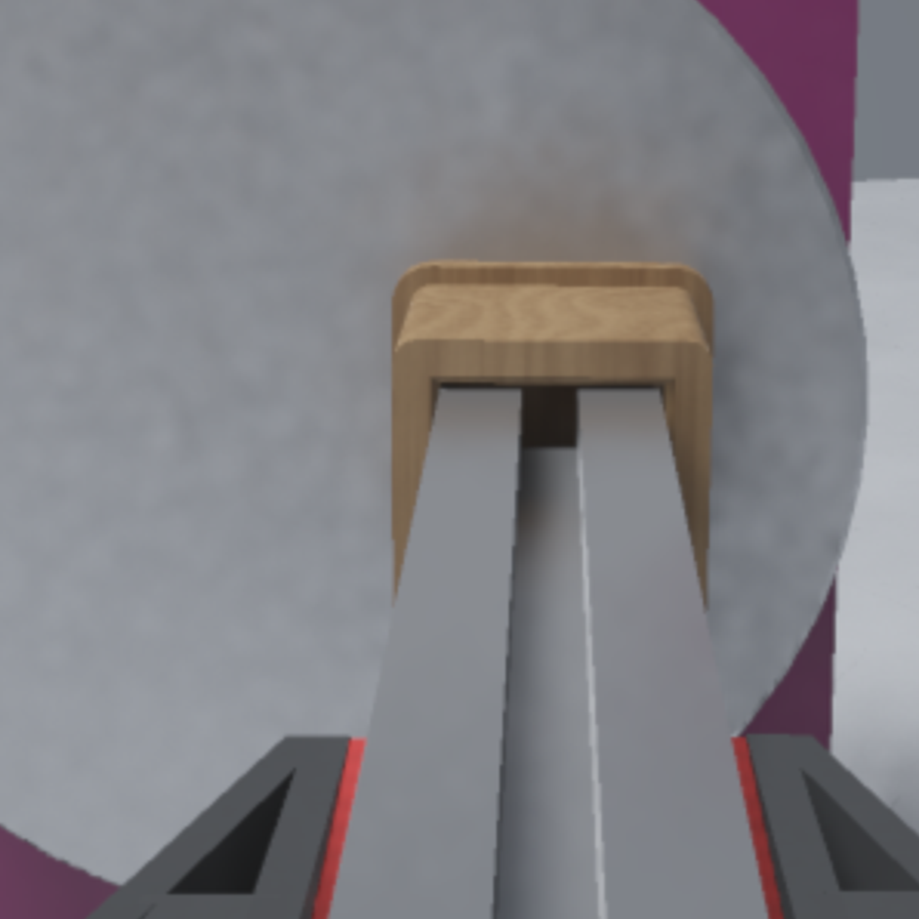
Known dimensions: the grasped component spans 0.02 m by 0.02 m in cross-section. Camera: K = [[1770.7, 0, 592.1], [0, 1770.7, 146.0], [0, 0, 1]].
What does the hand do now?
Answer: It's lined up and straight, so push it straight in.
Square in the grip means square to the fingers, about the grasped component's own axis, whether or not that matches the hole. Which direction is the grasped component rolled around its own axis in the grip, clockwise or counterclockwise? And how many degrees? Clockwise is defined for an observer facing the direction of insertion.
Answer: 0°
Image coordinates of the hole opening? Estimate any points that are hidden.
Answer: [551, 494]
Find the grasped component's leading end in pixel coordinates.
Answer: [548, 494]
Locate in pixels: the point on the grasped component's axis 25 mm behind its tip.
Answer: [548, 607]
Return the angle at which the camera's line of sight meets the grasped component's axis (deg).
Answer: 20°
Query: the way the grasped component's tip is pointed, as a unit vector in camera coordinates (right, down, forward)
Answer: [-0.02, -0.16, 0.99]
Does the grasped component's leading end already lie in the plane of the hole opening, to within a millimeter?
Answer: Yes
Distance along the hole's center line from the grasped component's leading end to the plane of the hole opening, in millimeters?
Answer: 0 mm
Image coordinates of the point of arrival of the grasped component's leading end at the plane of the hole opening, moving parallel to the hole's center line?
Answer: [548, 494]
